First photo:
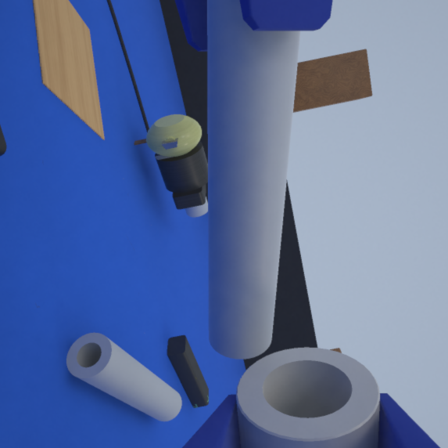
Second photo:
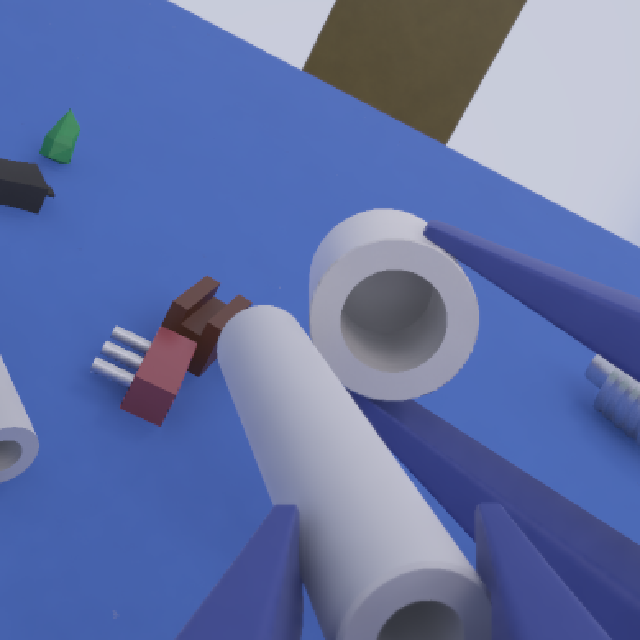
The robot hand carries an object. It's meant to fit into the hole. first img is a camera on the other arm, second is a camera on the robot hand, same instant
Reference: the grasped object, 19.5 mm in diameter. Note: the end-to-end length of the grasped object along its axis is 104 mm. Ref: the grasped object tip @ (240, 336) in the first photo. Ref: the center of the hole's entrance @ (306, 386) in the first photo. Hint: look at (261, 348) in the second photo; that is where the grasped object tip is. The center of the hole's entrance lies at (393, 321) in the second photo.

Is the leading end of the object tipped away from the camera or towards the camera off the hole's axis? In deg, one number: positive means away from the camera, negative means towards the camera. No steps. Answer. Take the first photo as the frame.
11

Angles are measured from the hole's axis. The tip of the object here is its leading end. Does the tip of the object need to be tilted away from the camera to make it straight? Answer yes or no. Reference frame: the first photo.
no

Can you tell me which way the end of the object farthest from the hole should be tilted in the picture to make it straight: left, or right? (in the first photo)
Left

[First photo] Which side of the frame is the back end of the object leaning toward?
Right

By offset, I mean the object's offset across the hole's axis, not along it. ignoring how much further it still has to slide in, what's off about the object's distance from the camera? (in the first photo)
it's too far

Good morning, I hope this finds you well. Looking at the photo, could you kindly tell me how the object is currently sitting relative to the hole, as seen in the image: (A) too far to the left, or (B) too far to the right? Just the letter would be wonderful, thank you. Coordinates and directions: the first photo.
A

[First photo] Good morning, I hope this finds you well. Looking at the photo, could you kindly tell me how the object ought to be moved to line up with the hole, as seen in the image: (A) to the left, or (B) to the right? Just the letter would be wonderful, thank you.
B
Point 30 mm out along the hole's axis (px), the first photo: (303, 283)
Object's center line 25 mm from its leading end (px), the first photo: (243, 269)
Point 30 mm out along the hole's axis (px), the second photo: (407, 371)
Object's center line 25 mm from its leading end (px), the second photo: (283, 390)
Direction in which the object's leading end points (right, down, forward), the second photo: [-0.22, -0.17, 0.96]
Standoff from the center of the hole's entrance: 2.3 mm
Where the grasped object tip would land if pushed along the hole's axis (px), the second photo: (262, 344)
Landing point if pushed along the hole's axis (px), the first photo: (240, 342)

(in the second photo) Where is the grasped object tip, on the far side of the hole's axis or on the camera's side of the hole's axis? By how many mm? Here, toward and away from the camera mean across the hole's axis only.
3.9 mm to the far side
